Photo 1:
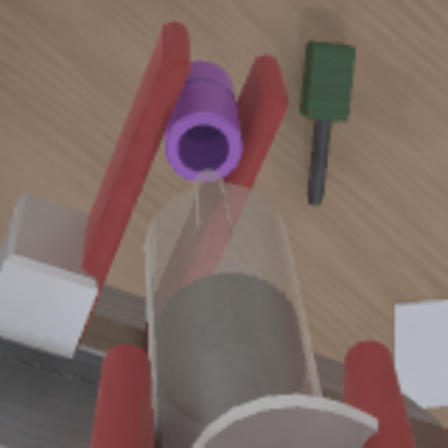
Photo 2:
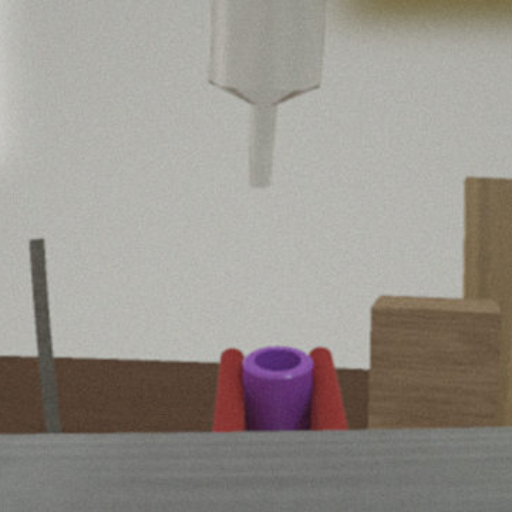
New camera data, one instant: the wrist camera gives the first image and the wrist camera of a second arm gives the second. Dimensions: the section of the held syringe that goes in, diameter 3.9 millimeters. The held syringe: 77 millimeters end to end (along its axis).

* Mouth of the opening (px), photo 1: (203, 148)
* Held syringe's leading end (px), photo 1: (208, 181)
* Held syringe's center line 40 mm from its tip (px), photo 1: (234, 387)
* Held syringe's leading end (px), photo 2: (259, 185)
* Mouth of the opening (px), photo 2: (277, 360)
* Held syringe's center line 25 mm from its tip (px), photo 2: (267, 9)
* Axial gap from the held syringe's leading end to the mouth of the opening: 25.1 mm
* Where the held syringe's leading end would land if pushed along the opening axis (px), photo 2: (262, 343)
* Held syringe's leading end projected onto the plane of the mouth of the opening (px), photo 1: (203, 106)

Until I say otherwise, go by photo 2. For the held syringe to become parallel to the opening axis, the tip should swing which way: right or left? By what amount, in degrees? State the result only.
Right, 3°

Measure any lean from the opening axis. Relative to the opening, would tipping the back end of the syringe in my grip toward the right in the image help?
No

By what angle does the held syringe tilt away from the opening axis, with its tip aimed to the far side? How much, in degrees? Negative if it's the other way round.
+4

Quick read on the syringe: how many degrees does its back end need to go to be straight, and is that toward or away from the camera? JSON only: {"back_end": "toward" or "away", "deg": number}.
{"back_end": "away", "deg": 4}

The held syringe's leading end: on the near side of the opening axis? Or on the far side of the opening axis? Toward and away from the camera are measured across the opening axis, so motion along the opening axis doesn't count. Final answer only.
Far side

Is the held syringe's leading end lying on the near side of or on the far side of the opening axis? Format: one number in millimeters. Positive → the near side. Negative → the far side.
-5.6

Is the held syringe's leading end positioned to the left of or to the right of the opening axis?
Left

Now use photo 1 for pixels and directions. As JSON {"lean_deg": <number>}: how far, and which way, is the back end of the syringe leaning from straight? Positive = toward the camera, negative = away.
{"lean_deg": -5}

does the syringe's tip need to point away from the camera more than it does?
yes
